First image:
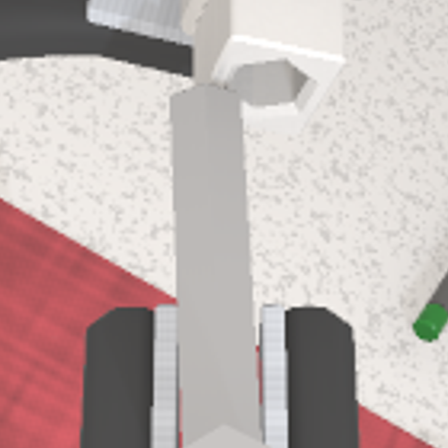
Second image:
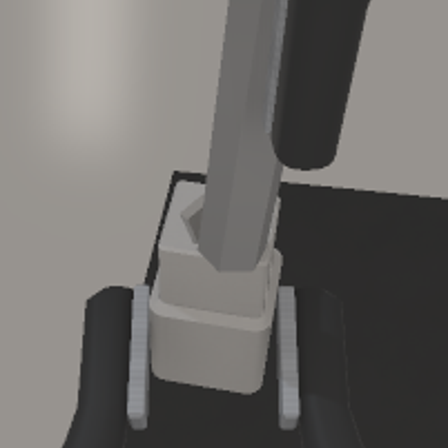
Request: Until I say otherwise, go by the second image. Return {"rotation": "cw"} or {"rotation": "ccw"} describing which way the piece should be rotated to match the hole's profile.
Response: {"rotation": "cw"}
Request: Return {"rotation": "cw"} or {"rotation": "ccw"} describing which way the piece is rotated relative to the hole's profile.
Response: {"rotation": "ccw"}
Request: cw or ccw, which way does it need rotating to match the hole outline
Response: cw
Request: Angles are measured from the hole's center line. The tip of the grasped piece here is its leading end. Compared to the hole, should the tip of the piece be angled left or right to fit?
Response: Right.
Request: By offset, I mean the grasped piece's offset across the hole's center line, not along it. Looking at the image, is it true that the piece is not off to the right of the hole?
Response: No
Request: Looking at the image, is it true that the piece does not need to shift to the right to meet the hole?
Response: Yes
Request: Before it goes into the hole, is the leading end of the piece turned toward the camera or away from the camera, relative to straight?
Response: toward
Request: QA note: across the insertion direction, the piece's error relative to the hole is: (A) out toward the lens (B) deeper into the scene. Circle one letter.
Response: A
